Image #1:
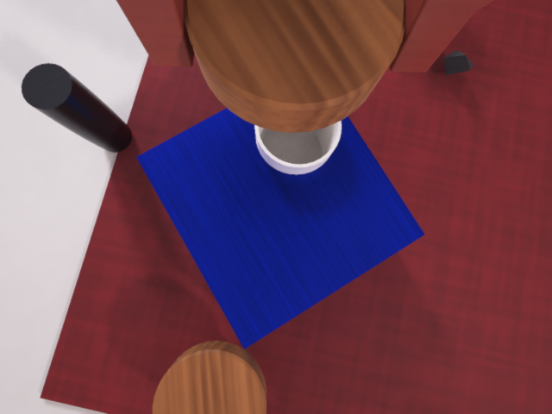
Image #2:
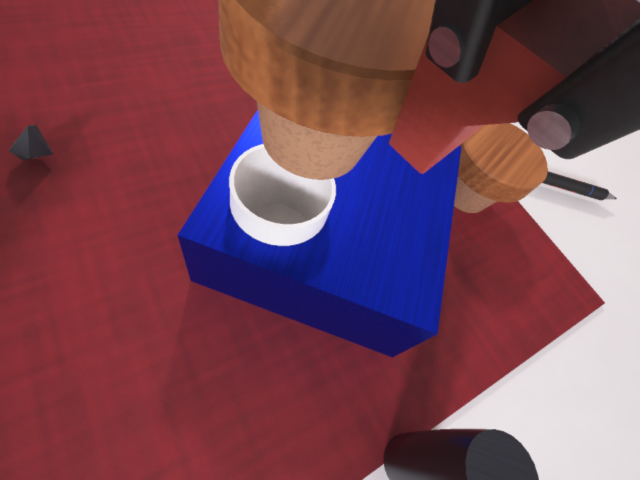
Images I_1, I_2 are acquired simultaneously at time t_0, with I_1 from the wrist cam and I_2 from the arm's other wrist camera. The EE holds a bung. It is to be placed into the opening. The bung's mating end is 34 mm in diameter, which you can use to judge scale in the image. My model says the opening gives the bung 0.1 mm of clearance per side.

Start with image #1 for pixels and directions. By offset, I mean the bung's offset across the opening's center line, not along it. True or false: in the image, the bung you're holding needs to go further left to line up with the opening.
False
